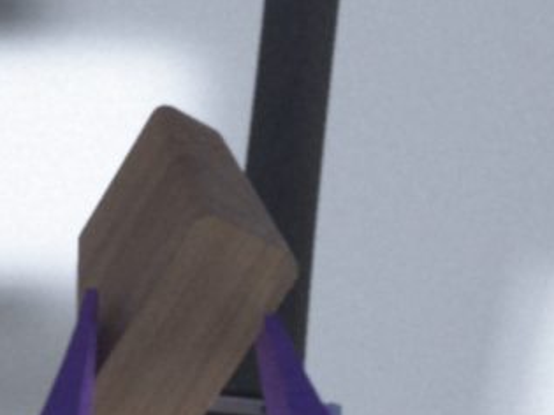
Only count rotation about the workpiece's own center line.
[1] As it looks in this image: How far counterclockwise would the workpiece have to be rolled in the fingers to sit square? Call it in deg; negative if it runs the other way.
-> 30
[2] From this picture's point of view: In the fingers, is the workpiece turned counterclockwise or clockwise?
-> clockwise
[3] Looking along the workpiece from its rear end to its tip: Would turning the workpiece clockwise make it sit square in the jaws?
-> no
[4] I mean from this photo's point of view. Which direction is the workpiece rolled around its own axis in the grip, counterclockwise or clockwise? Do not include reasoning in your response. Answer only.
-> clockwise
